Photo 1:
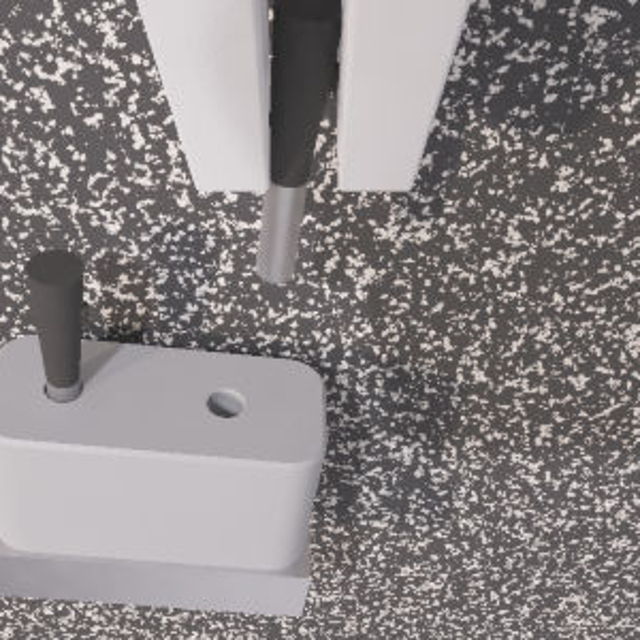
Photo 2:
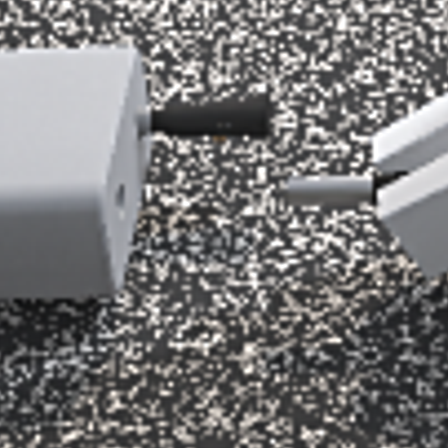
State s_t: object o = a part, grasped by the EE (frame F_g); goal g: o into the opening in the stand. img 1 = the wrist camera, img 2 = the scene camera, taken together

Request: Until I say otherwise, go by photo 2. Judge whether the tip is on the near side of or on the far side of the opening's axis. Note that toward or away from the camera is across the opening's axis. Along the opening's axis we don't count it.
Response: near side
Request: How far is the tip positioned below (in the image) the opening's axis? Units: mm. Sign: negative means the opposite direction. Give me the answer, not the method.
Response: -0.5
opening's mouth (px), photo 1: (225, 403)
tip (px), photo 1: (274, 271)
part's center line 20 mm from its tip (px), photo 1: (295, 116)
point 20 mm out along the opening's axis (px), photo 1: (237, 291)
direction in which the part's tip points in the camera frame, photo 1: [-0.13, 0.65, 0.75]
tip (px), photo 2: (288, 192)
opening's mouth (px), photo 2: (121, 201)
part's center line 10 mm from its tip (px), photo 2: (353, 189)
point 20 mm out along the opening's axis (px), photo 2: (251, 196)
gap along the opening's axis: 26.3 mm
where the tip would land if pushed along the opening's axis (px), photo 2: (115, 198)
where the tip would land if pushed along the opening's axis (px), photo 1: (253, 423)
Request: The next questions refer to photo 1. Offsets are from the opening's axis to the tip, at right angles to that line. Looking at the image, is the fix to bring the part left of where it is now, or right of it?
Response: The fix is to bring it left.
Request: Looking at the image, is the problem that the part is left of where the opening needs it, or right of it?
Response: It's right of it.
